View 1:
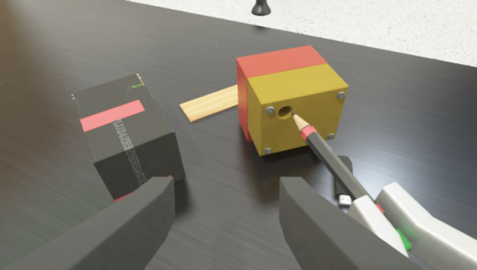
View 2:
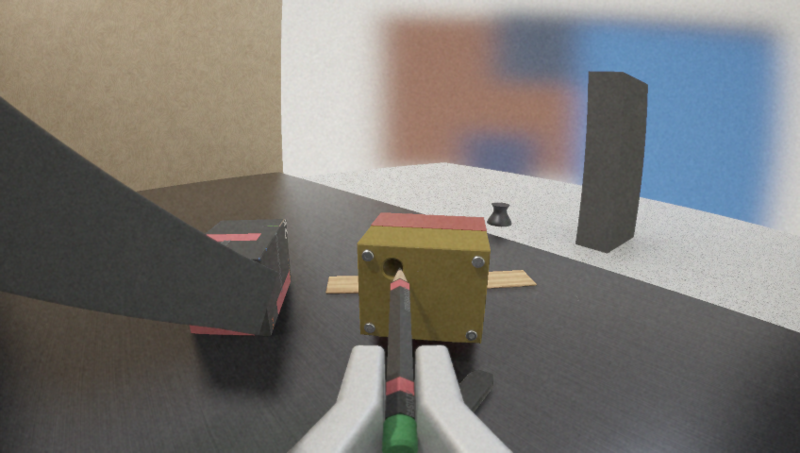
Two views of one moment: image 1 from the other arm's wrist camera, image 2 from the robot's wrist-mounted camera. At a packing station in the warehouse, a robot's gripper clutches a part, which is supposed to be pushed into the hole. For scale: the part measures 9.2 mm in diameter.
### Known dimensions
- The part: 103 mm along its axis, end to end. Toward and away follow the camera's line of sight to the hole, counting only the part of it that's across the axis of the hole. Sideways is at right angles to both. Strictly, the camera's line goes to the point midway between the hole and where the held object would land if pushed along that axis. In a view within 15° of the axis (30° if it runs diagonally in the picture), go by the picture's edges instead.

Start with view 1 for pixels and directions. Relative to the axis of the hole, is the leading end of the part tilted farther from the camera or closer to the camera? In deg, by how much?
8° closer
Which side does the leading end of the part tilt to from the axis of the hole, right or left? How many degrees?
5° left
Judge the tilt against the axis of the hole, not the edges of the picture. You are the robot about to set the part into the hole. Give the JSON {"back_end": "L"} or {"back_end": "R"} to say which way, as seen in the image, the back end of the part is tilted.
{"back_end": "R"}
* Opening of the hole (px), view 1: (285, 112)
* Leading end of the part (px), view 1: (291, 112)
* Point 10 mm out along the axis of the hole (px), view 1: (290, 122)
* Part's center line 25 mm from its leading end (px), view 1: (312, 137)
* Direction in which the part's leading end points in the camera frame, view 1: [-0.41, -0.68, 0.60]
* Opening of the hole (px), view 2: (392, 268)
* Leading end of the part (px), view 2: (399, 268)
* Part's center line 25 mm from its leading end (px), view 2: (400, 295)
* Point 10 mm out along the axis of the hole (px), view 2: (389, 277)
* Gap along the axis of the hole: 1.8 mm
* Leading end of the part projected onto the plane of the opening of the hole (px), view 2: (400, 267)
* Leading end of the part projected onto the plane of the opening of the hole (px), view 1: (290, 110)
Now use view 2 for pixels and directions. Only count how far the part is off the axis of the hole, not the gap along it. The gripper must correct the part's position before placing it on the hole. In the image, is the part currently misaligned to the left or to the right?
To the right
